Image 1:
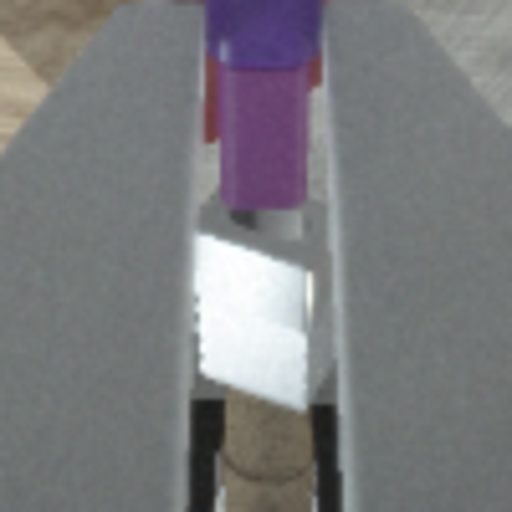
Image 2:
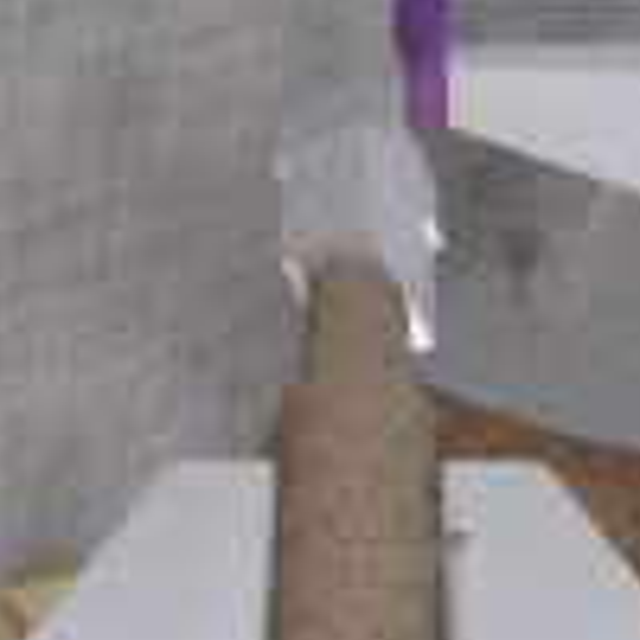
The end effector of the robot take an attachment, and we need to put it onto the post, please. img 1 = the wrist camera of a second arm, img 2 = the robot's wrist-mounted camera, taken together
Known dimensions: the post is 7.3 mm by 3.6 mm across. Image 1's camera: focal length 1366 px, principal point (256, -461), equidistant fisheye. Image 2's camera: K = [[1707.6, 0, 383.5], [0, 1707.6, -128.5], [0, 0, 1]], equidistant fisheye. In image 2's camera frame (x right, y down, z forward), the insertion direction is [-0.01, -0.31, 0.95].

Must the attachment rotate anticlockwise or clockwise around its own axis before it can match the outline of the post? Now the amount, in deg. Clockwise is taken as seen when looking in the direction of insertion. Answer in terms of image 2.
clockwise, 26.6°
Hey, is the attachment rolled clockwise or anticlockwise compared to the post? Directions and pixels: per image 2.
anticlockwise
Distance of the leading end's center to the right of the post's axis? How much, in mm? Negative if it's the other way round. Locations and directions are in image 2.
-6
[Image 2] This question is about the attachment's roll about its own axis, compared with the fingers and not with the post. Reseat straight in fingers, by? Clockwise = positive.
+26.6°
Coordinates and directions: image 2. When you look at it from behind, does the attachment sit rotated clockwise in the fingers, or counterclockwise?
counterclockwise
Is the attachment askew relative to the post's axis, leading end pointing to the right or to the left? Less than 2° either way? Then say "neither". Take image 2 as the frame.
neither
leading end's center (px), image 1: (268, 218)
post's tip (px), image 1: (264, 202)
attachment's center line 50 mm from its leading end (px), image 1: (268, 502)
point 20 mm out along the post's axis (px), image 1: (264, 345)
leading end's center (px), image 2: (359, 151)
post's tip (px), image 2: (428, 104)
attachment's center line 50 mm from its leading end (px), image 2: (357, 541)
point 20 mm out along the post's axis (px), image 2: (436, 217)
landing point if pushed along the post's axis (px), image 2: (359, 108)
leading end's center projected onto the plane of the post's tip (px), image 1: (268, 155)
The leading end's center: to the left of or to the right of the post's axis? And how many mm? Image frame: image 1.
0 mm
